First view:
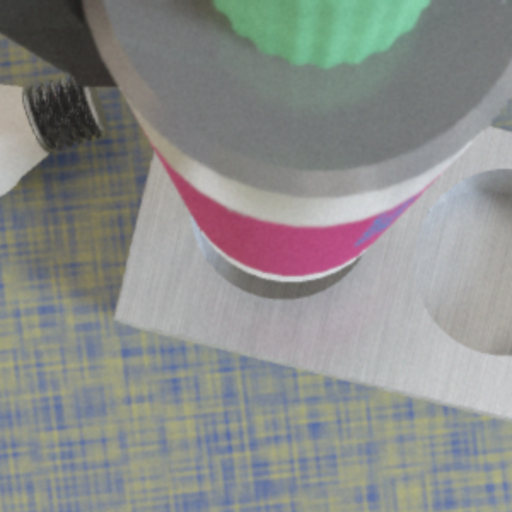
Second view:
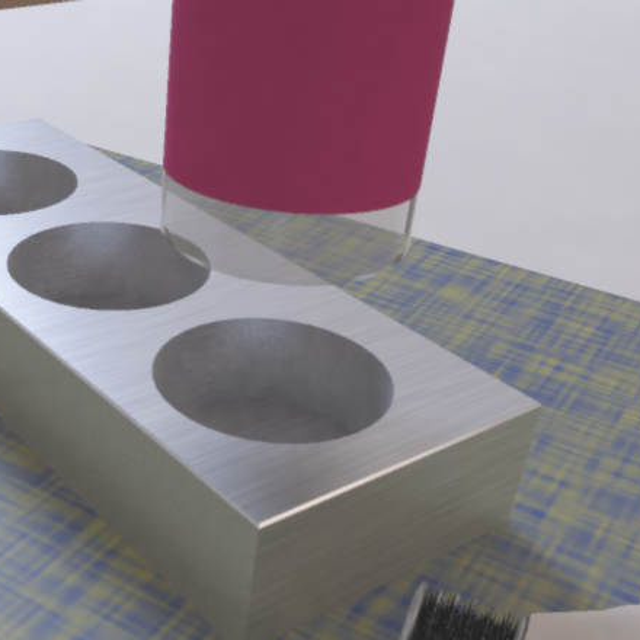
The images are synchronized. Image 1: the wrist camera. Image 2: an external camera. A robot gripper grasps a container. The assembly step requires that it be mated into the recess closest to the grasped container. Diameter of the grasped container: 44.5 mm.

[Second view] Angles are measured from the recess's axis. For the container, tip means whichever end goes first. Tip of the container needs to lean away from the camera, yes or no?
Yes
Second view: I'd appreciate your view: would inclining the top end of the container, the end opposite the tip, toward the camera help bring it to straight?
Yes
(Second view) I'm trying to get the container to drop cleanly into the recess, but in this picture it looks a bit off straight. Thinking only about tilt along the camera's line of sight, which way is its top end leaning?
Away from the camera
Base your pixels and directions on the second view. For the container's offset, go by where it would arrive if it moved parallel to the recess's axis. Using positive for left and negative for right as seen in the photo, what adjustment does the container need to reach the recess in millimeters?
-1 mm
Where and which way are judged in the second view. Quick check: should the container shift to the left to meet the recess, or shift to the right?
It should shift to the right.
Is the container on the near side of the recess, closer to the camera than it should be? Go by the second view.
No
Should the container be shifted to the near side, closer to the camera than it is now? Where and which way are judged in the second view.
Yes
